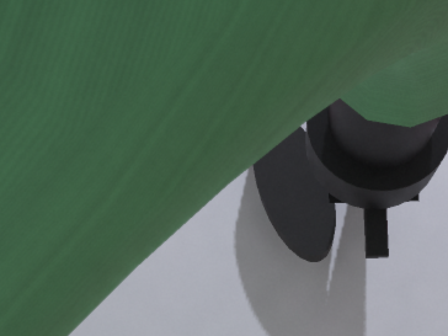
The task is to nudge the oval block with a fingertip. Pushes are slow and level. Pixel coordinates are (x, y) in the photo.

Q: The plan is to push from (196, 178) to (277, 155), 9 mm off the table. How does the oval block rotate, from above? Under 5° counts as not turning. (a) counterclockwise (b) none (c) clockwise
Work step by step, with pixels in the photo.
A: In the photo, it goes mostly right.
The center of mass is at (293, 185).
The push's line passes above the center of mass.
Pushing right, above the center of mass, turns it clockwise.
Answer: c
